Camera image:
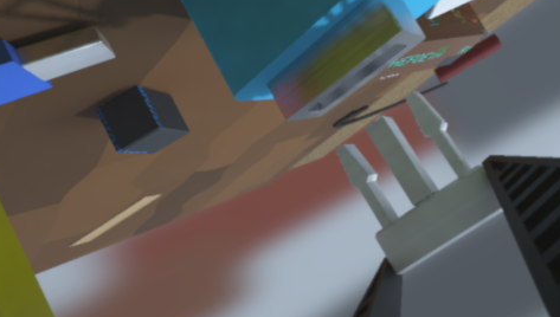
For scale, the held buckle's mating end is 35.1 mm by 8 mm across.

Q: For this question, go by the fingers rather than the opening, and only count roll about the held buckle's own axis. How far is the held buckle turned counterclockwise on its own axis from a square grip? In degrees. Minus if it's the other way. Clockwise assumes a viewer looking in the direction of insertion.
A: 3
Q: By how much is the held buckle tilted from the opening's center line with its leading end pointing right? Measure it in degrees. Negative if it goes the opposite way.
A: -2
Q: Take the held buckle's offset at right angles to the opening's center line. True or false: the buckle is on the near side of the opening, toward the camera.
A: False
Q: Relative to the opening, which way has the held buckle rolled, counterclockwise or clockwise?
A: Clockwise
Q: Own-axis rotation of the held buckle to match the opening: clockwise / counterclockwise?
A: Counterclockwise
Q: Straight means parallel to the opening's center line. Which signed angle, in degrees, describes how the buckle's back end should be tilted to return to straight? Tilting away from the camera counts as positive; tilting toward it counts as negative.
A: +7°
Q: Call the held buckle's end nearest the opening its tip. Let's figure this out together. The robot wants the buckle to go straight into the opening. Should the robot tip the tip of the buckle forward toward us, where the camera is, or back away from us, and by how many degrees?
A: Forward toward us, 7 degrees.
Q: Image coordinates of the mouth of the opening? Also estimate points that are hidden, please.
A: (355, 79)
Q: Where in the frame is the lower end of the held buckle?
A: (377, 122)
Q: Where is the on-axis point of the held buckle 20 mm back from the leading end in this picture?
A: (411, 175)
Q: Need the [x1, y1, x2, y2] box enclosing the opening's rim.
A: [305, 42, 408, 112]
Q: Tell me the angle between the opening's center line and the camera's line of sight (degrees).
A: 74
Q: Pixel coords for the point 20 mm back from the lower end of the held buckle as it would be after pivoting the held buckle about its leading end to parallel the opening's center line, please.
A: (409, 177)
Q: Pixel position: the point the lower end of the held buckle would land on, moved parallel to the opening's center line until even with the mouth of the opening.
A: (357, 87)
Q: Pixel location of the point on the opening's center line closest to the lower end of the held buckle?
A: (377, 117)
